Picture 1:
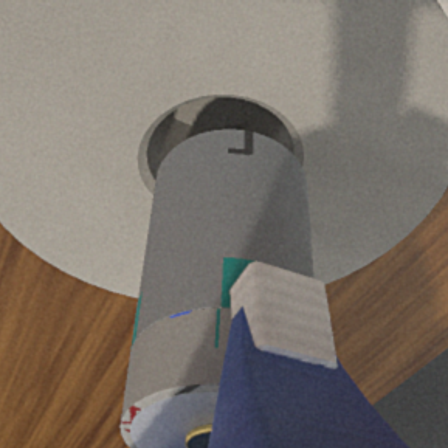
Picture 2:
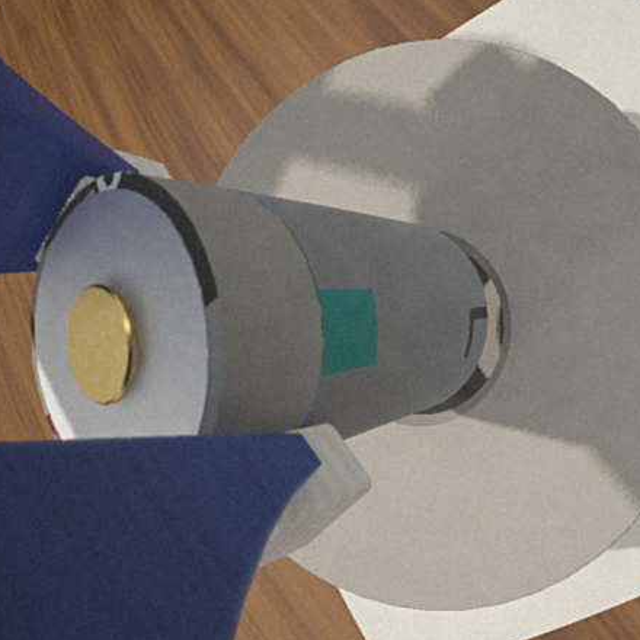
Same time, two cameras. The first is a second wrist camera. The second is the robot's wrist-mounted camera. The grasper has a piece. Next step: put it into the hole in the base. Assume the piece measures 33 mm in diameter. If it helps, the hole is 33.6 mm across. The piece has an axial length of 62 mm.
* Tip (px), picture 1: [231, 188]
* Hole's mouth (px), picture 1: [220, 162]
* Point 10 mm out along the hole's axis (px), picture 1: [223, 191]
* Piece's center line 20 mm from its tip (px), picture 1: [228, 255]
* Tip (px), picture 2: [400, 317]
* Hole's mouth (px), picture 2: [415, 327]
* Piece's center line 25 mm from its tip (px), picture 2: [316, 324]
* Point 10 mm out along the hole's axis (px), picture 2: [391, 326]
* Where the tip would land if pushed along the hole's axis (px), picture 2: [420, 318]
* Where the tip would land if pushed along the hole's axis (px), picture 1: [229, 163]
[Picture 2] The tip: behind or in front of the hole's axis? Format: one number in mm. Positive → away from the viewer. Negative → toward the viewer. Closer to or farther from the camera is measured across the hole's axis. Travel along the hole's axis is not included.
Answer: -1.1
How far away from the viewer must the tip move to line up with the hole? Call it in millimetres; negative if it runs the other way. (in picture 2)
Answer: +1.1
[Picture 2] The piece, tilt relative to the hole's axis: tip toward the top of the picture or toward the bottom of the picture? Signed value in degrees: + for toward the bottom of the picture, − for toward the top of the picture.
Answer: -4
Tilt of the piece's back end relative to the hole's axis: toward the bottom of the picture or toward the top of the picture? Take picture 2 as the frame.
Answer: Down
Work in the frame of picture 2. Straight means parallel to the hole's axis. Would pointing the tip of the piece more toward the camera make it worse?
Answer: Yes
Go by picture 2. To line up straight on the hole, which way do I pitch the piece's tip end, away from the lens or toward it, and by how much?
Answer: Away from the lens, 3°
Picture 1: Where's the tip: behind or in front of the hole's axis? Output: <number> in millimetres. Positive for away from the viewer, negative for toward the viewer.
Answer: +0.5
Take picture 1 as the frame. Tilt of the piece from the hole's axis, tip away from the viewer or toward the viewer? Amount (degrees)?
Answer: Away, 1 degree
